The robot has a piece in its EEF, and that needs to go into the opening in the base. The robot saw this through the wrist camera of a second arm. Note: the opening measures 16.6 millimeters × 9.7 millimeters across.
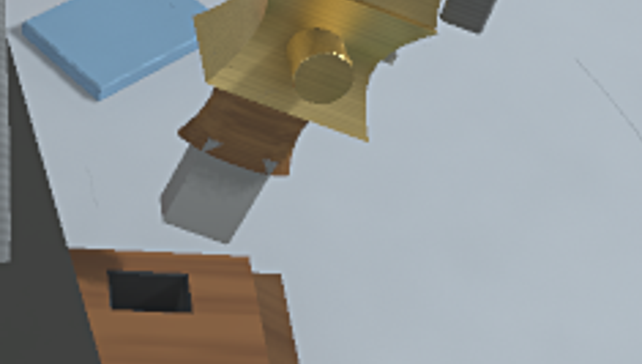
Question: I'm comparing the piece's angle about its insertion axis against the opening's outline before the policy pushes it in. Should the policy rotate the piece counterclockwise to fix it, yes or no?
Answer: Yes.

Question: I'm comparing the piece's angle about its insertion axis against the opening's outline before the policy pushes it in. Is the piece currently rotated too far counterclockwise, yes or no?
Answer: No.

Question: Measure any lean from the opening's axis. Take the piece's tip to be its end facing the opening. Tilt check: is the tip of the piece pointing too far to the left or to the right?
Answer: left

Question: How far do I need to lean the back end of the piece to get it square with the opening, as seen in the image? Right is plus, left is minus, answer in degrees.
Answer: -13°

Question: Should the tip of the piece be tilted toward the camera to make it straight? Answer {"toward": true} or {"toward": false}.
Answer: {"toward": false}

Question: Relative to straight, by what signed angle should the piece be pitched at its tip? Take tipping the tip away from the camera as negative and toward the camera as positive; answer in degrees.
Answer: -16°

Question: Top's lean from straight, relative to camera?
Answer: 16° away from the camera.

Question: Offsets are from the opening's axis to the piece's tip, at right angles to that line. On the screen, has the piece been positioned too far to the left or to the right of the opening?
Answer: It has been positioned too far to the right.

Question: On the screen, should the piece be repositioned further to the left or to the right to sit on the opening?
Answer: It should be repositioned further to the left.
